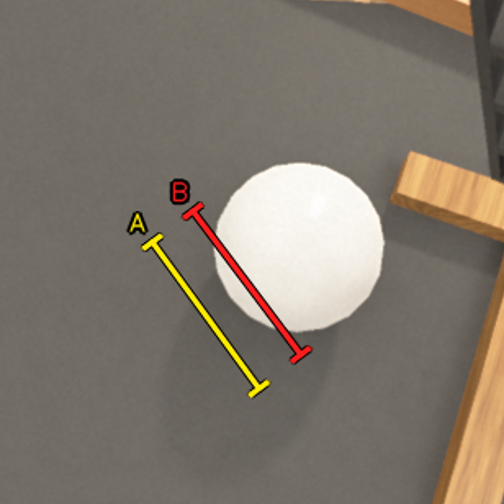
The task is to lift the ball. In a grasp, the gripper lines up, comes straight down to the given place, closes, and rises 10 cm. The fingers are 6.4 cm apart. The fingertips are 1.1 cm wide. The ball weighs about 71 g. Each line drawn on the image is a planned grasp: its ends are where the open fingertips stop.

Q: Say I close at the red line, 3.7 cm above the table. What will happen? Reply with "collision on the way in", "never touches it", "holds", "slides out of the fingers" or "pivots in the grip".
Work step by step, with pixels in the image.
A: Open fingertips: [192, 211] and [300, 354]
Way in: clear.
The fingers overlap it by 1.8 cm from their tips.
They meet a corner or a slope.
That's too steep for friction to hold.
Answer: slides out of the fingers
